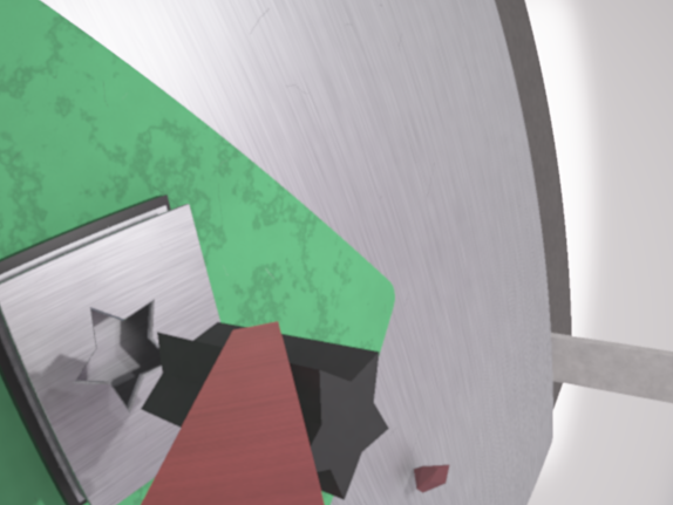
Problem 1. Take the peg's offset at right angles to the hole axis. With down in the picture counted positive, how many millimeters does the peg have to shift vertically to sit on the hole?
-0.9 mm
